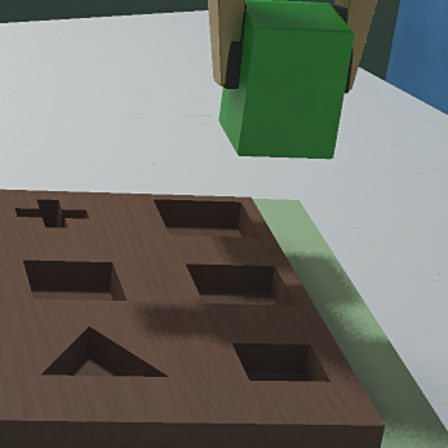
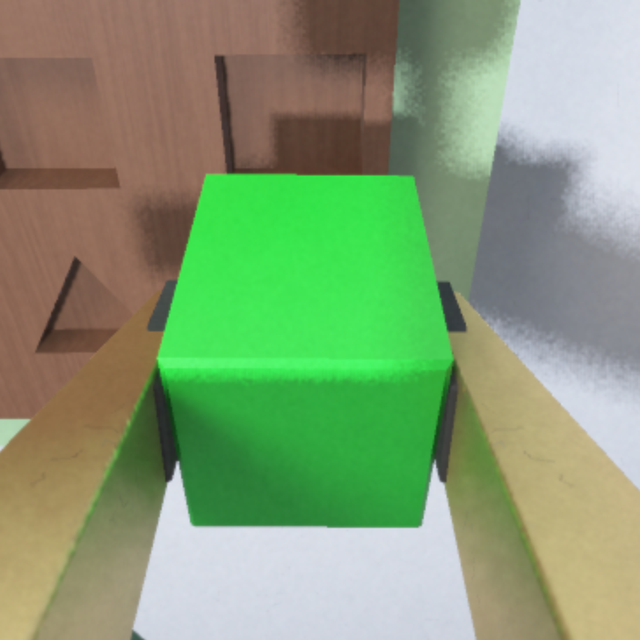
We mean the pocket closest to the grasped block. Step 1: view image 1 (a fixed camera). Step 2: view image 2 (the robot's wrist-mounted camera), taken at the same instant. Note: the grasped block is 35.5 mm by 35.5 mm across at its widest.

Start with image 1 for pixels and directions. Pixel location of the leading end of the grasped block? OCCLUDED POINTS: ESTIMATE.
(274, 141)

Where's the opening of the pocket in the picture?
(240, 284)

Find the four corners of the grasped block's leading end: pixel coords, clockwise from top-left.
(220, 124), (308, 127), (330, 159), (238, 156)

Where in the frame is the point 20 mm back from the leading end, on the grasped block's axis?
(282, 88)

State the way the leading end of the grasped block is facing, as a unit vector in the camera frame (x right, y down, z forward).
[-0.07, 0.85, 0.51]

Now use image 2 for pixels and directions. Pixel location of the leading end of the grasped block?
(309, 256)

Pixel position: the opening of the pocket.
(292, 126)

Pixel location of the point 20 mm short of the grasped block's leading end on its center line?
(308, 326)

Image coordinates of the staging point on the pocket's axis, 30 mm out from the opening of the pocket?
(289, 184)

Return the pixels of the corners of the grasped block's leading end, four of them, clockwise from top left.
(212, 176), (407, 177), (392, 324), (227, 323)

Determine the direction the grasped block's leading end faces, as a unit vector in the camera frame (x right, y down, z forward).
[0.00, -0.64, 0.77]

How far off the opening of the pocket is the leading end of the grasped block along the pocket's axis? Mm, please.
57.7 mm

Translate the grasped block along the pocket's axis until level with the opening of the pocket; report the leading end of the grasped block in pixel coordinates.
(311, 125)

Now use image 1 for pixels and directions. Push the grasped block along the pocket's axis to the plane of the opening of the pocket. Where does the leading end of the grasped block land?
(251, 284)

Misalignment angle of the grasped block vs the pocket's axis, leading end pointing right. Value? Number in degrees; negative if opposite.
0

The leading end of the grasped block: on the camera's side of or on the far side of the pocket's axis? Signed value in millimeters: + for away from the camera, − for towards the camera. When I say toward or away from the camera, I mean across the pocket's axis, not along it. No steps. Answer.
1.4

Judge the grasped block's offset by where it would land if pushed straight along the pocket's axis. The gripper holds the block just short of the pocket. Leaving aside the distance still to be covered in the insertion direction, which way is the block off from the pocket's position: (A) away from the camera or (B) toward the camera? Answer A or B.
A

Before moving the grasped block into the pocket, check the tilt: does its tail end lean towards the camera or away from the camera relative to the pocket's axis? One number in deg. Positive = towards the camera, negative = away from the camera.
0
